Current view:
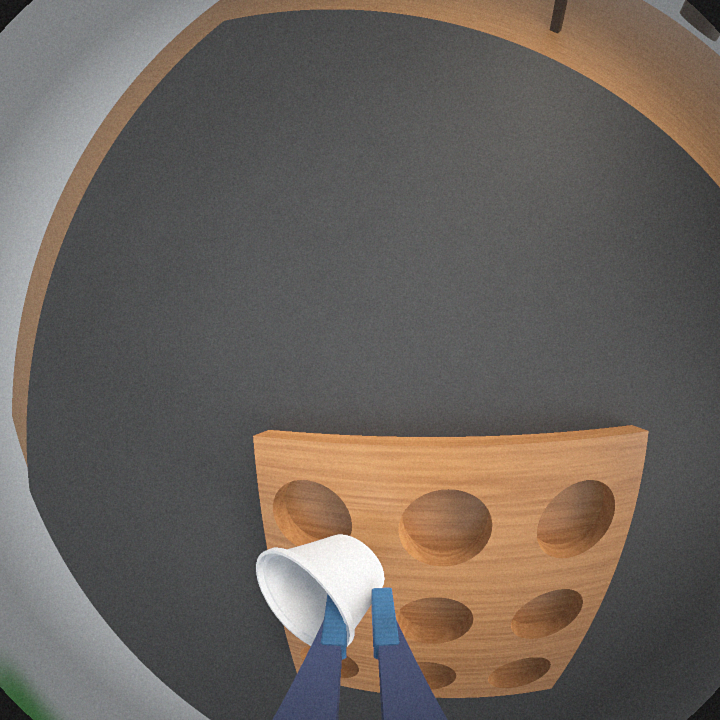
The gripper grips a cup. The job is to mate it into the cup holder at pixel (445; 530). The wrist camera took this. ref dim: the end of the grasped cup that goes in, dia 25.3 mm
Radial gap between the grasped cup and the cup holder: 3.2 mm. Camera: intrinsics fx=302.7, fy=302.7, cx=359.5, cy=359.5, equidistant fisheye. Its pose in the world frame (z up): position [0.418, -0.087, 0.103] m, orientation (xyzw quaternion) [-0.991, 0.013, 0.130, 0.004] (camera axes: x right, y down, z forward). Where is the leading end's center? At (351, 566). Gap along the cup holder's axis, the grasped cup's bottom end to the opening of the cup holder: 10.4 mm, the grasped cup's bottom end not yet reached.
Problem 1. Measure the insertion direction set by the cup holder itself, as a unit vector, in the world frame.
[0.00, 0.00, -1.00]
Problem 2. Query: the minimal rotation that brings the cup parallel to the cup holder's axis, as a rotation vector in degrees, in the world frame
[1, 21, 0]
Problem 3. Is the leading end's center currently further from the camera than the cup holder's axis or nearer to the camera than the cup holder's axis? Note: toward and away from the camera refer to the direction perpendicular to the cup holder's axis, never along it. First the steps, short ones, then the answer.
Leading end at (351, 566), cup holder at (445, 530)
Gap along the axis ≈ 10.4 mm
Pushed straight in, it lands at (359, 550)
Its miss has a component of 36.7 px further from the camera
Scale that way ≈ 2.27 px/mm
Offset = 36.7 / 2.27 = 16.2 mm
=> Further
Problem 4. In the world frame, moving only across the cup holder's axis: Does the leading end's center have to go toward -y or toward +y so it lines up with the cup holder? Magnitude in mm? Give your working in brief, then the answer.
Move to the right ≈ 27.3 mm, along [0.98, -0.18, 0.00]
Move further from the camera ≈ -16.2 mm, along [-0.18, -0.98, 0.00]
y: 27.3 × -0.18 + -16.2 × -0.98 = 11.0 mm
=> +y, 11.0 mm
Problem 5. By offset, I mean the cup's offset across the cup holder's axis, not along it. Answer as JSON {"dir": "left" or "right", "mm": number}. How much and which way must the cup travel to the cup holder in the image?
{"dir": "right", "mm": 27.3}
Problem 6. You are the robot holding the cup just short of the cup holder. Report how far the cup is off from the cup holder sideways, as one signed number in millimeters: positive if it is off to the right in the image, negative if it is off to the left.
-27.3 mm
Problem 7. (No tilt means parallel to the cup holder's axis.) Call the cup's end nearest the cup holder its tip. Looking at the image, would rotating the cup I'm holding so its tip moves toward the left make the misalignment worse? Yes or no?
No
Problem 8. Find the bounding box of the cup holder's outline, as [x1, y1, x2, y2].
[398, 489, 492, 566]
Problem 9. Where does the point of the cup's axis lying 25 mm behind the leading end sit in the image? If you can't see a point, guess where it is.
(298, 604)
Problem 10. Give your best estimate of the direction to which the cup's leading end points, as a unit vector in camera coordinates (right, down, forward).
[0.58, 0.01, 0.81]
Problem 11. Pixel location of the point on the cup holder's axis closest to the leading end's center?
(445, 547)
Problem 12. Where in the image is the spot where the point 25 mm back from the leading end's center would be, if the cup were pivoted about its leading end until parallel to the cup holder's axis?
(325, 616)
